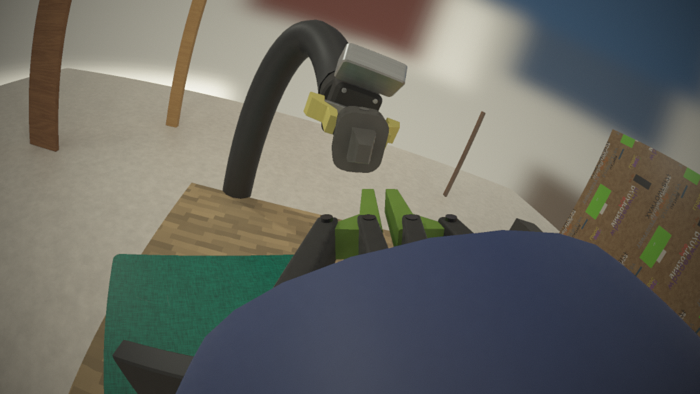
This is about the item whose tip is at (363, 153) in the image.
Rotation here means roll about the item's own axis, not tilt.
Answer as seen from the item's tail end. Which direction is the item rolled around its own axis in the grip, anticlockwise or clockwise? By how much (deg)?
11° clockwise
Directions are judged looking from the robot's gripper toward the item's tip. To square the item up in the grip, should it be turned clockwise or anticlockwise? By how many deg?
11° anticlockwise
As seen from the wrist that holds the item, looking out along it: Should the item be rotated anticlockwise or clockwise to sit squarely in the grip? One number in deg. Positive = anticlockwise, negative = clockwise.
11
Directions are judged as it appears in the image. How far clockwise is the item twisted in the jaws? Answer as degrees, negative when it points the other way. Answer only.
-11
